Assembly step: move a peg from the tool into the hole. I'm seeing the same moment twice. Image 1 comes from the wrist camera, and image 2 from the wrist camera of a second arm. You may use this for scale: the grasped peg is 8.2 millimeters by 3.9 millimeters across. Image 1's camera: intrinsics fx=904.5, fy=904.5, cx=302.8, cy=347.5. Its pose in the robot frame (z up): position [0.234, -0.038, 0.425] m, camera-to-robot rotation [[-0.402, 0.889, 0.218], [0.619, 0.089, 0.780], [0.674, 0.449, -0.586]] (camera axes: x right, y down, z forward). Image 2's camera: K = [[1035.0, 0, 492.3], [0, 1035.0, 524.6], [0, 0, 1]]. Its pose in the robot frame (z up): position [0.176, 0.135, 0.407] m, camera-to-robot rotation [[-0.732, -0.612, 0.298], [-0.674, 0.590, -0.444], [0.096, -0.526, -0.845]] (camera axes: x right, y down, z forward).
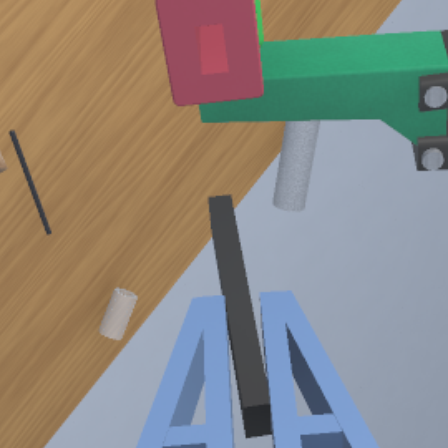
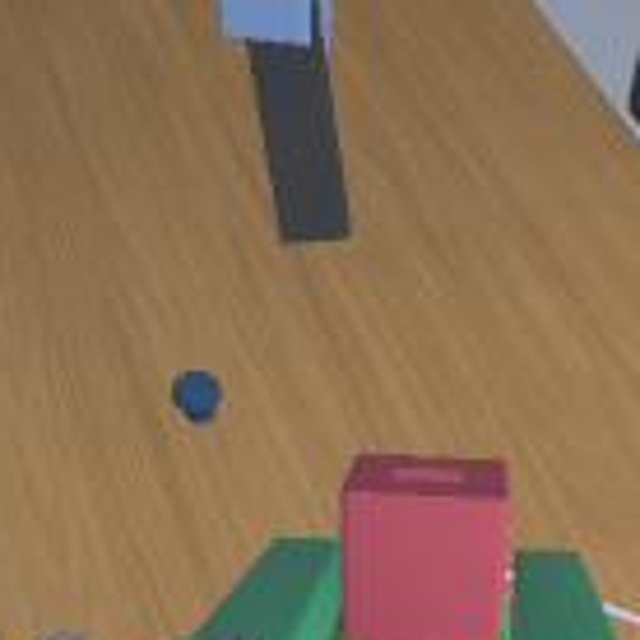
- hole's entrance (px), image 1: (211, 49)
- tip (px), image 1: (221, 213)
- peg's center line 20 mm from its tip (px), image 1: (236, 301)
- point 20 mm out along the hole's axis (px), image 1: (215, 105)
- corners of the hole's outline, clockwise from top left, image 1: (194, 26), (222, 23), (228, 71), (201, 74)
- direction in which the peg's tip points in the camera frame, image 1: [-0.18, -0.78, 0.59]
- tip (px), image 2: (317, 239)
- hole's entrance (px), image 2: (428, 474)
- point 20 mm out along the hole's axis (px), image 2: (433, 325)
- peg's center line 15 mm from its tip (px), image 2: (296, 110)
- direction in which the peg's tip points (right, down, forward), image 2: [0.09, 0.90, 0.42]
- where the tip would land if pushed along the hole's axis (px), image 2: (319, 466)
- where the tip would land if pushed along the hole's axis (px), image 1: (215, 122)

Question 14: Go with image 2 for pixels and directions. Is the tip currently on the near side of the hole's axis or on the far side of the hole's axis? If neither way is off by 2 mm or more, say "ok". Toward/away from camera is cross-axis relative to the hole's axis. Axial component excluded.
far side

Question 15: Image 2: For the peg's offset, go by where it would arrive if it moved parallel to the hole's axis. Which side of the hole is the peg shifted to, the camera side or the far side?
The far side, 2.9 mm.

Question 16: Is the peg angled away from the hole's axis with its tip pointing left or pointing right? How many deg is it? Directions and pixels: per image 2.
right, 8.7 deg

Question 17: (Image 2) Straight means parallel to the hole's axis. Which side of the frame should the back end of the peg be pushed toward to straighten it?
Right

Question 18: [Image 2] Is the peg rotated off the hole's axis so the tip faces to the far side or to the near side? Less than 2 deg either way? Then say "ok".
far side

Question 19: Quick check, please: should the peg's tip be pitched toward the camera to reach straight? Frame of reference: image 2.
Yes

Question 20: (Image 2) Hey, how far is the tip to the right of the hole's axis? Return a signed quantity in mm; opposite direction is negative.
-14.6
